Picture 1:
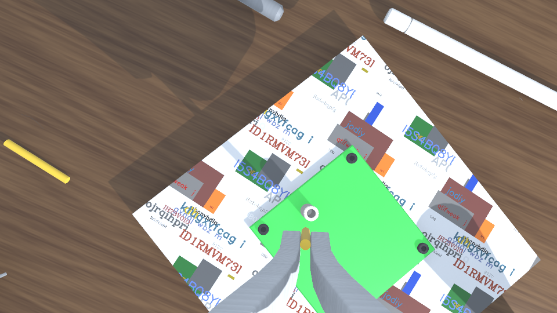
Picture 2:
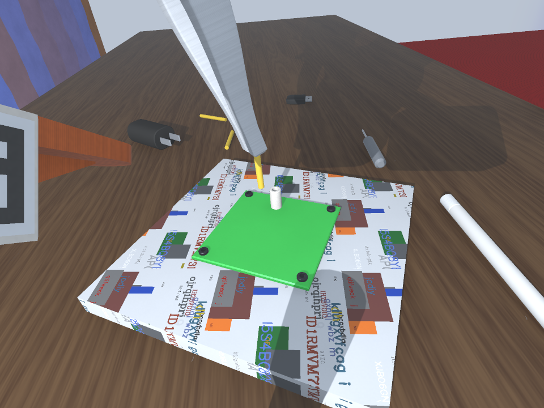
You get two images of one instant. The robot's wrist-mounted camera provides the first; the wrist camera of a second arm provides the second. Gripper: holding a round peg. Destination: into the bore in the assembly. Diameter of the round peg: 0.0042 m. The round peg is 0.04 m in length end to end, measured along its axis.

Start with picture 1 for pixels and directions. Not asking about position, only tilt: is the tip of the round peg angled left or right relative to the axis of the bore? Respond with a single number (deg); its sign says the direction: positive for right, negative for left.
8

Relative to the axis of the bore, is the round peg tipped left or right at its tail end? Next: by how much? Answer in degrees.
left, 8°

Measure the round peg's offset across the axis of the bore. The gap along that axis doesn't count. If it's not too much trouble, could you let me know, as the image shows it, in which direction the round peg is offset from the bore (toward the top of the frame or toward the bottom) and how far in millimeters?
Toward the bottom of the frame, 8.7 mm

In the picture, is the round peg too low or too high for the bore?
It's too low in the picture.

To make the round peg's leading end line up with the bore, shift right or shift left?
right
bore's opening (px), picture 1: (311, 213)
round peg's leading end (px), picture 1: (305, 231)
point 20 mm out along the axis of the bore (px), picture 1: (317, 217)
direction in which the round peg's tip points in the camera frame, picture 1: [0.08, 0.07, 0.99]
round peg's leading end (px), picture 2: (261, 187)
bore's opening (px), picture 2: (275, 189)
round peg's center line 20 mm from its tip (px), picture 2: (257, 159)
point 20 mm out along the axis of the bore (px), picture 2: (273, 163)
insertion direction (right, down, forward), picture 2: [0.06, 0.81, 0.59]
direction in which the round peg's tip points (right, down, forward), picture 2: [0.11, 0.87, 0.48]
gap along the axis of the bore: 3.0 mm
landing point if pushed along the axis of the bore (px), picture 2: (261, 191)
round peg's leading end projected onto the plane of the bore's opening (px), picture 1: (304, 230)

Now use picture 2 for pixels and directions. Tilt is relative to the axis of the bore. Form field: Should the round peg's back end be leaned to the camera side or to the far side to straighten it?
The back end should be leaned 8° to the camera side.

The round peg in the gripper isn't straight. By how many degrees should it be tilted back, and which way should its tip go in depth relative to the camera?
8°, tip away from the camera

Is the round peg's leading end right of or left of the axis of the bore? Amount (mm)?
left, 9.3 mm
